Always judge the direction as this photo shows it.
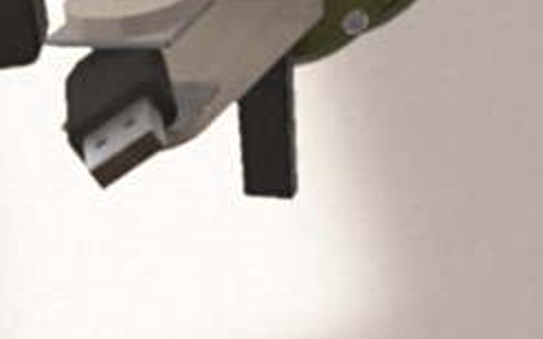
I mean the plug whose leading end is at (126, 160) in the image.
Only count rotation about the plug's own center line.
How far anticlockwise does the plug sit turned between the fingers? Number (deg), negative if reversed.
27.2
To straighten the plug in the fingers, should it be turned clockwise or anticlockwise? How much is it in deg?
27.2° clockwise
